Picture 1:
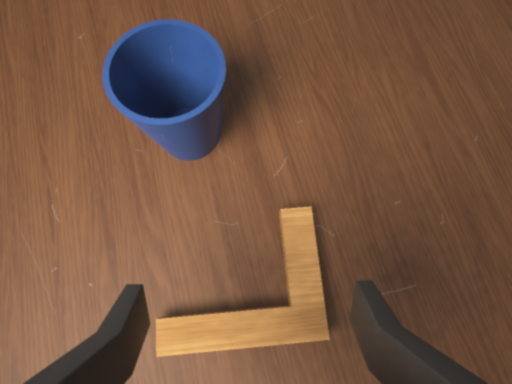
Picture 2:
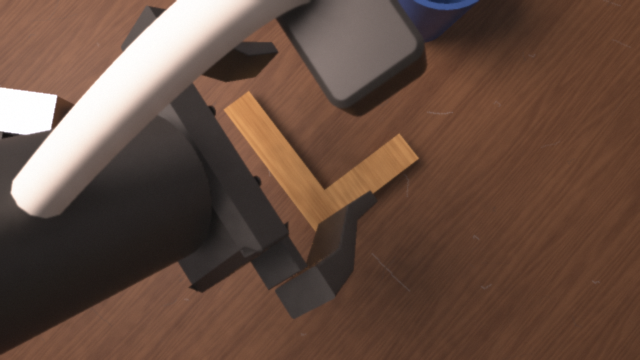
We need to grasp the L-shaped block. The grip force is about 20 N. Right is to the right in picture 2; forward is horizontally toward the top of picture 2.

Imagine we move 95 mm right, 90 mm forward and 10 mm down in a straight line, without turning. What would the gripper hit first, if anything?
The cup
